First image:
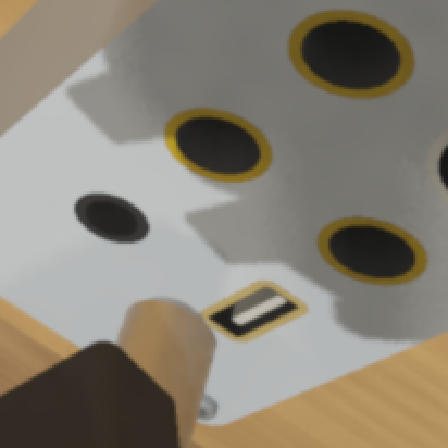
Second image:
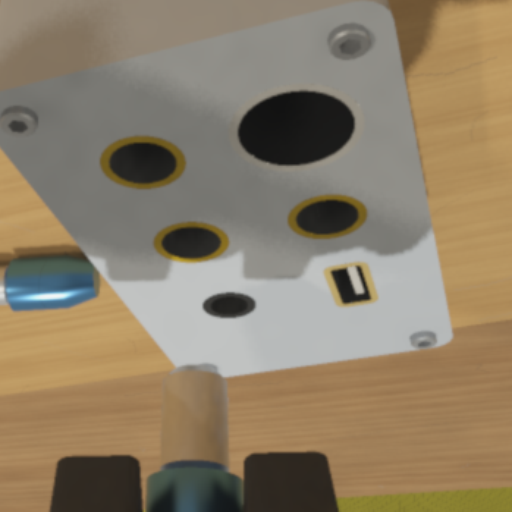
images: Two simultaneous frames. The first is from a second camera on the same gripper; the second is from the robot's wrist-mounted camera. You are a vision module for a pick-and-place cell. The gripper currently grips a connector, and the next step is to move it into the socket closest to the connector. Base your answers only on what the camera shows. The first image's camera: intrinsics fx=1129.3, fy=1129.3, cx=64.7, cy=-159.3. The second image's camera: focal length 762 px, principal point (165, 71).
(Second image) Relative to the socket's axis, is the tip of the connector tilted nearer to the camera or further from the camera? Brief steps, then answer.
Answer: Tip at (194, 373)
10 mm back along its center line: (194, 448)
If it were straight, that would be at (196, 447)
The difference has a component of 1.0 px further from the camera
At about 2.64 px/mm, that's 1.0 / 2.64 = 0.4 mm
Its tail end leans asin(0.4 / 10) = 2° that way, so its tip points nearer to the camera
Final answer: nearer
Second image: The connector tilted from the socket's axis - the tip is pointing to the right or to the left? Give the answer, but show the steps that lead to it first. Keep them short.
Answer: Tip at (194, 373)
10 mm back along its center line: (194, 448)
If it were straight, that would be at (196, 447)
The difference has a component of 2.0 px to the left
At about 7.53 px/mm, that's 2.0 / 7.53 = 0.3 mm
Its tail end leans asin(0.3 / 10) = 2° that way, so its tip points to the right
Final answer: right
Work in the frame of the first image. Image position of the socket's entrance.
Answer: (217, 146)
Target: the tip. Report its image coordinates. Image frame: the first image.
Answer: (174, 317)
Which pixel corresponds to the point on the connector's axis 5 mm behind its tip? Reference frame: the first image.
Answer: (160, 364)
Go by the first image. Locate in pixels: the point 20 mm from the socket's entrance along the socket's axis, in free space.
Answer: (177, 306)
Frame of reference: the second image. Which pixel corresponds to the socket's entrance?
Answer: (191, 243)
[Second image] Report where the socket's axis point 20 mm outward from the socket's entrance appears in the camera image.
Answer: (194, 364)
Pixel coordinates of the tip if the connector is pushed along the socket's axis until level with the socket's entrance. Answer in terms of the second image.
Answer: (191, 243)
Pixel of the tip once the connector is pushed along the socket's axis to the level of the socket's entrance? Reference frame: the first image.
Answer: (217, 146)
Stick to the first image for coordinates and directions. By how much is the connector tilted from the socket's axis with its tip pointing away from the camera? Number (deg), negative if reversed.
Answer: 0
